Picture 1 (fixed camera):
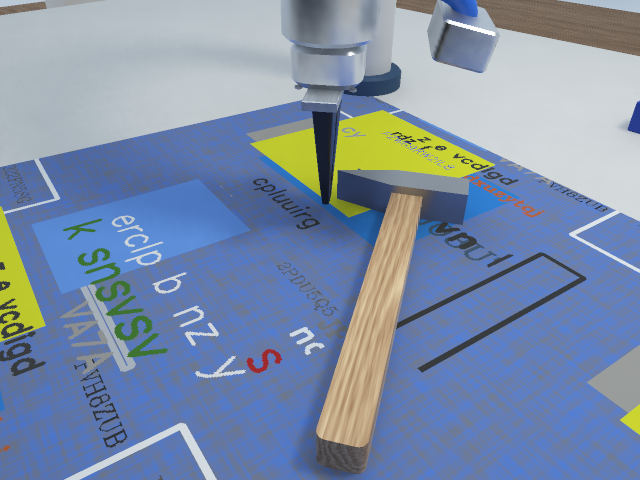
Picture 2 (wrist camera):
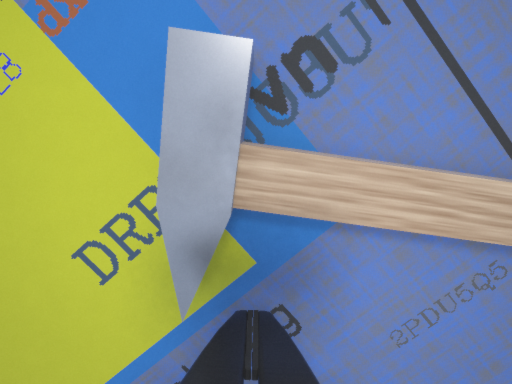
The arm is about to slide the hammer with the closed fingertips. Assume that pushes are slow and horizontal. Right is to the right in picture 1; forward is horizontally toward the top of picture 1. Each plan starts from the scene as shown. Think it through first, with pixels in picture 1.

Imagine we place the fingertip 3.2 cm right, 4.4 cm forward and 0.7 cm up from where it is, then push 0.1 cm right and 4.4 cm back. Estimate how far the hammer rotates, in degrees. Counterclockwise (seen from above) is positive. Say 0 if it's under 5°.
Center of mass: (409, 205)
Path: (365, 166) to (371, 192)
Looking along the push, its line passes 2.8 cm right of the center of mass.
Pushing on the right turns it counterclockwise.
Answer: 30

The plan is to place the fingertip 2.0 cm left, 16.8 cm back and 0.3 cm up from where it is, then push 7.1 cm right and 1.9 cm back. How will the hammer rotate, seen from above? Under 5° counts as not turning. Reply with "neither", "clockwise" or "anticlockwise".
Center of mass: (409, 205)
Path: (290, 368) to (442, 400)
Looking along the push, its line passes 17.9 cm right of the center of mass.
Pushing on the right turns it counterclockwise.
Answer: anticlockwise

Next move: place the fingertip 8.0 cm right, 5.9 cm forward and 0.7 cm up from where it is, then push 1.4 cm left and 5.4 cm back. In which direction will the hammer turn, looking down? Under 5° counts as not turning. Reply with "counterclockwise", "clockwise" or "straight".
Center of mass: (409, 205)
Path: (422, 158) to (414, 190)
Looking along the push, its line passes 0.2 cm left of the center of mass.
That leaves almost no lever to turn it.
Answer: straight

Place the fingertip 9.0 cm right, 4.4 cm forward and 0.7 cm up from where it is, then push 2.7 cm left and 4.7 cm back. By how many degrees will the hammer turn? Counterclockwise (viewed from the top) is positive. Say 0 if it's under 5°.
Center of mass: (409, 205)
Path: (437, 167) to (412, 195)
The line of the push goes through the center of mass.
That leaves almost no lever to turn it.
Answer: 0

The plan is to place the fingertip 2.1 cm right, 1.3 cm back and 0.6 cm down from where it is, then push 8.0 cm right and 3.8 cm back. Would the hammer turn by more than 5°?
Center of mass: (409, 205)
Path: (355, 216) to (475, 247)
Looking along the push, its line passes 2.5 cm right of the center of mass.
Pushing on the right turns it counterclockwise.
Answer: Yes

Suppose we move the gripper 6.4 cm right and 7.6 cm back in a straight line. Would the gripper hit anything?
Path of the gripper's tip: (326, 200) to (428, 261)
Height above the table: 1.2 cm to 1.2 cm
After 5.3 cm, a finger hits the hammer at (380, 229).
Answer: Yes
